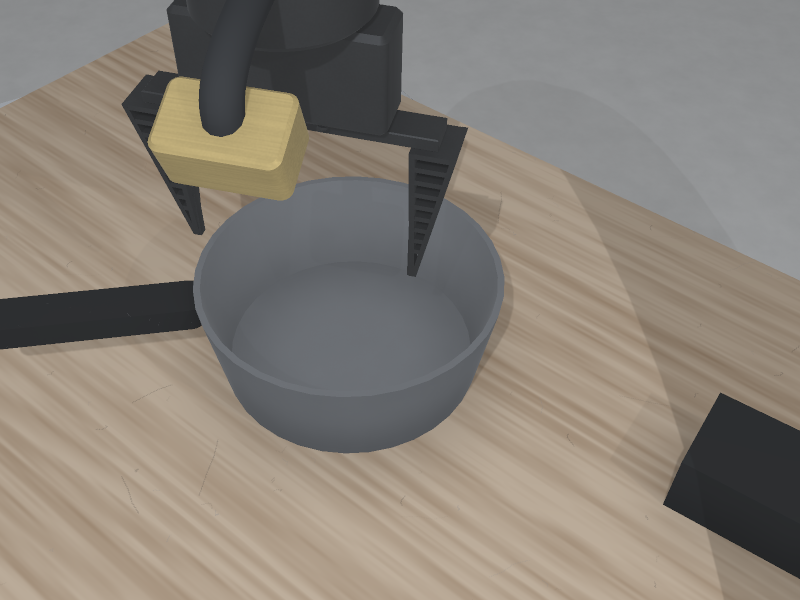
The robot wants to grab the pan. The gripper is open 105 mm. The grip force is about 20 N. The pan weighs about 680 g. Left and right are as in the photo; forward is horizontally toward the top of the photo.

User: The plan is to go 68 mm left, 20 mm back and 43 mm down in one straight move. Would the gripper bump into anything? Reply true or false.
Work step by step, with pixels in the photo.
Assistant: Path of the gripper's tip: (303, 252) to (172, 339)
Height above the table: 88 mm to 45 mm
After 61 mm, a finger hits the pan at (112, 293).
Answer: true
